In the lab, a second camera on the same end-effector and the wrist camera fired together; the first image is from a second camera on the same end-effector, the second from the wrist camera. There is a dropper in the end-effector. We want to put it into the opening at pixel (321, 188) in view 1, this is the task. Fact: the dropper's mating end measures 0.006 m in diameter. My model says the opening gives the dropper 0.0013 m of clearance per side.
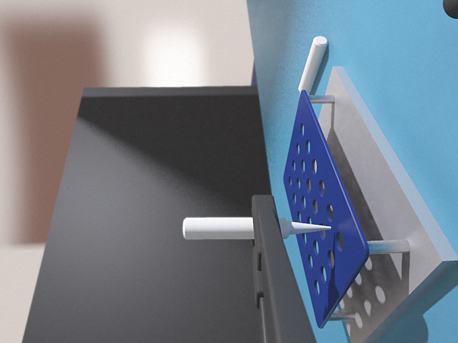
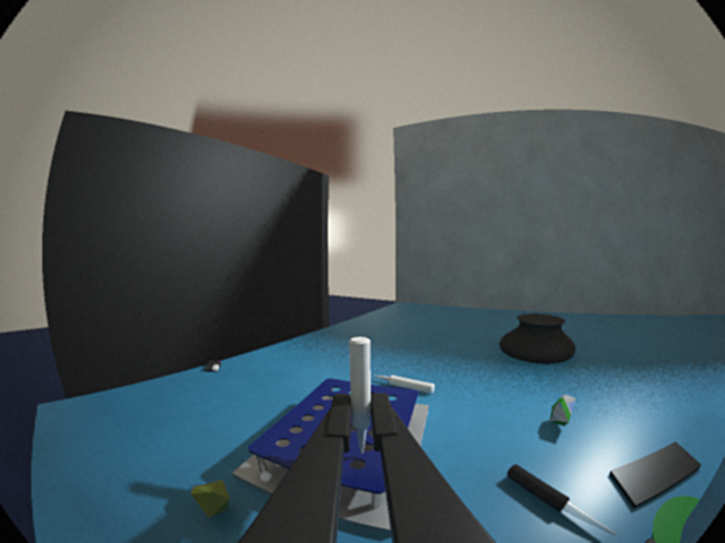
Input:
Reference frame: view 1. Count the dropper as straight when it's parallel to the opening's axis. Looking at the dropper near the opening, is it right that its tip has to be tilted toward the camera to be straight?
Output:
No
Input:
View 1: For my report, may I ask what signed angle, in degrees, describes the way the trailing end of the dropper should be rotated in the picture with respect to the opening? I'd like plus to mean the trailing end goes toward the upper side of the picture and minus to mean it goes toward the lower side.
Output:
-2°
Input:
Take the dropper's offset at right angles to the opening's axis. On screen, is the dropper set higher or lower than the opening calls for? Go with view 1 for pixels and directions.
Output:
lower
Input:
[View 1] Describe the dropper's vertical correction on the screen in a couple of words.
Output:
Move it up
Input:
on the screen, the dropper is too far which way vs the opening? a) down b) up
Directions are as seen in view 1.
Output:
a
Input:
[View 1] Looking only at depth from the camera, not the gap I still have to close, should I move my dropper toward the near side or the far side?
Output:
Toward the far side.
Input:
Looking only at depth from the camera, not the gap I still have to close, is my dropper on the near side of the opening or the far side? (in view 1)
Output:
It's on the near side.
